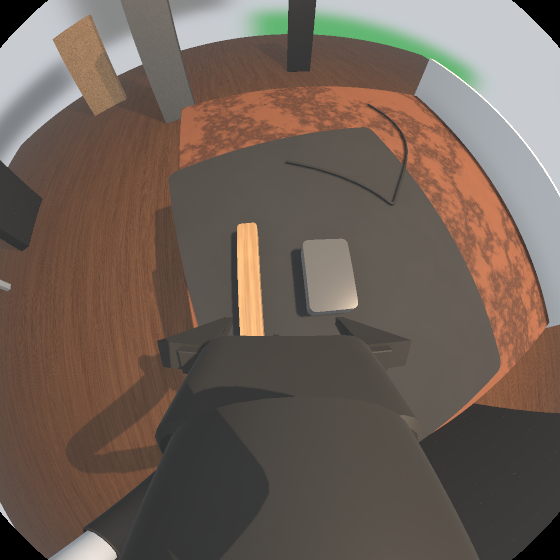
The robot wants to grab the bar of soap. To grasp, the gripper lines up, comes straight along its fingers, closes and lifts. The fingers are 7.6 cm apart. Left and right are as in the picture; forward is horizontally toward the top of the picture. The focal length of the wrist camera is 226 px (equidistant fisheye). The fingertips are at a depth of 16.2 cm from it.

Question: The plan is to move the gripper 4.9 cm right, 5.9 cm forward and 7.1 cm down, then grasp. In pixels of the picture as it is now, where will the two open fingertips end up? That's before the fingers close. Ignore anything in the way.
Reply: (292, 275) and (358, 275)

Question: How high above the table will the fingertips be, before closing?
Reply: 1.7 cm

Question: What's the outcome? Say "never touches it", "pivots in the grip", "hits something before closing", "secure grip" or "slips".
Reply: secure grip

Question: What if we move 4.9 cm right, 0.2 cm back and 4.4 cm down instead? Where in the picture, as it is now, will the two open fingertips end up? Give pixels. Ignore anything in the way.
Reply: (295, 329) and (373, 326)

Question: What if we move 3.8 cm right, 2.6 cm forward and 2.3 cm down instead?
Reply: (283, 293) and (367, 293)

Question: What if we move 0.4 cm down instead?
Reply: (233, 321) and (333, 321)

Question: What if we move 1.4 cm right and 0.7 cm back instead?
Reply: (251, 331) and (354, 330)

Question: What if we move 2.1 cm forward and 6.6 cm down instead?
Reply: (245, 308) and (319, 308)
